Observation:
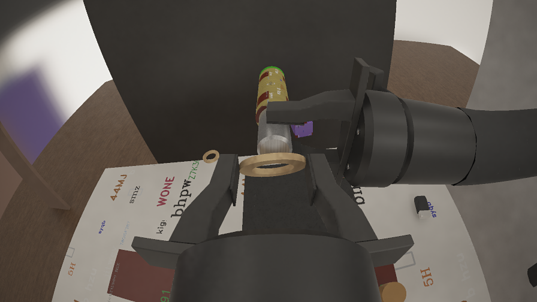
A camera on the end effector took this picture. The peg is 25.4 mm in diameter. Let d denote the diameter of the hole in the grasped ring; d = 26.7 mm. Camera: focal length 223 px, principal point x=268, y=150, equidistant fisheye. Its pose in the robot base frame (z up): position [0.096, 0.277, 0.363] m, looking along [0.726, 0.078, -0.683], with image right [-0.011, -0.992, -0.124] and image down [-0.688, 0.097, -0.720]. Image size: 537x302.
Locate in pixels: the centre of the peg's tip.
x=274, y=151
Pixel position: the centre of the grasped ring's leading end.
x=272, y=163
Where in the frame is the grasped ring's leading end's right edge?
x=305, y=159
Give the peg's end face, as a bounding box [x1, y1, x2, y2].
[259, 139, 289, 162]
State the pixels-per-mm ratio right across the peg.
1.4
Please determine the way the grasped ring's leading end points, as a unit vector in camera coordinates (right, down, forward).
[-0.09, -0.94, 0.32]
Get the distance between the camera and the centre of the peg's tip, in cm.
15.8 cm
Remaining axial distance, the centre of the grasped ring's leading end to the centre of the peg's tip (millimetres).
17.6 mm
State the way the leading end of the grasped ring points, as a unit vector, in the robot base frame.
[0.88, 0.02, 0.47]
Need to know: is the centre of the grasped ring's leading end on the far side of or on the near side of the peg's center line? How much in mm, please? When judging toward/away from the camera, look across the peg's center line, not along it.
4.9 mm to the near side
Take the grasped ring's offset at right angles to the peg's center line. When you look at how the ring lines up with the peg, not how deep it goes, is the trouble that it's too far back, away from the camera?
No
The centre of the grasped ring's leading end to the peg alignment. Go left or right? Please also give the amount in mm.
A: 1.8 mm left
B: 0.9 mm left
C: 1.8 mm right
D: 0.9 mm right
C
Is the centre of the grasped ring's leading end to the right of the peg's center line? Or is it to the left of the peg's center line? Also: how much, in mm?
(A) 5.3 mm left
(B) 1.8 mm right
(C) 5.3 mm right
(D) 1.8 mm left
D
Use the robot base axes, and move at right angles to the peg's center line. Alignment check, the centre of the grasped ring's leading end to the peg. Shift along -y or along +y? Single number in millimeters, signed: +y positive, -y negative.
-1.3
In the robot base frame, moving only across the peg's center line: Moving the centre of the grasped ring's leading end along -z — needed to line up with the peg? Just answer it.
Yes
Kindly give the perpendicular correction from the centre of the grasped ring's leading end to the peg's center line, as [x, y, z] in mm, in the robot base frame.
[-0.4, -1.3, -5.0]
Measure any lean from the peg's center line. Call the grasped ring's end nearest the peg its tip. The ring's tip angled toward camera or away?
toward
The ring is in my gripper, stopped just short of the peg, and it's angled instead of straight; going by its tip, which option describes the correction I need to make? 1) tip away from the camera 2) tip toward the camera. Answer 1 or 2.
1
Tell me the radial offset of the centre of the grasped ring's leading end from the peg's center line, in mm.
5.2
